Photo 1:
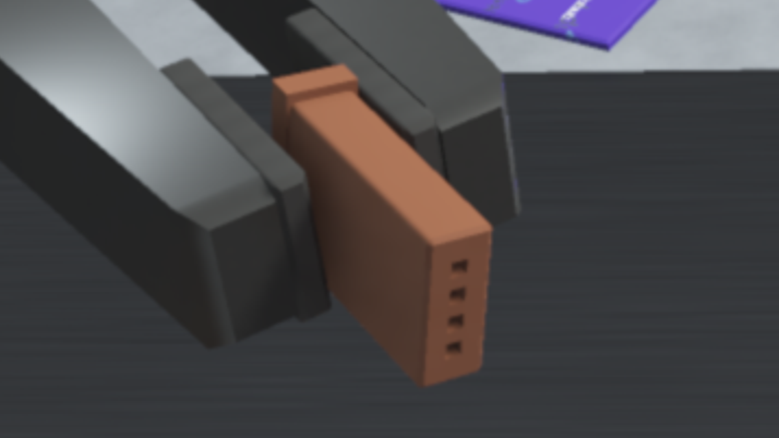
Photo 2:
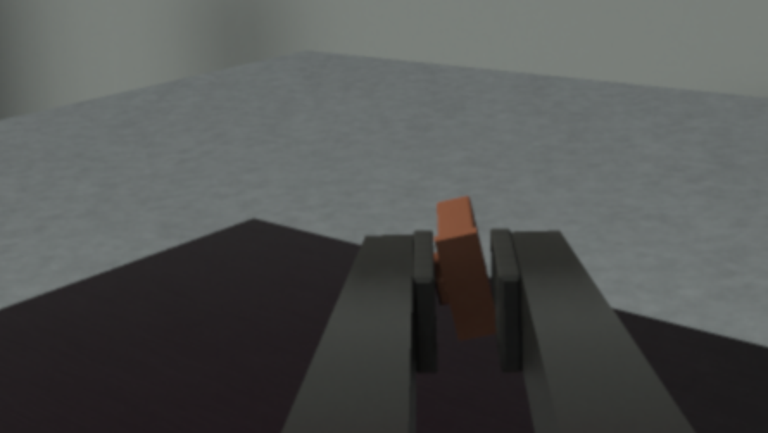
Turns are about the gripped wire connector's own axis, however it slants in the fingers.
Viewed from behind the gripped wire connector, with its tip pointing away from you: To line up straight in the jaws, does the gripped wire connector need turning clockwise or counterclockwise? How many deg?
clockwise, 11°
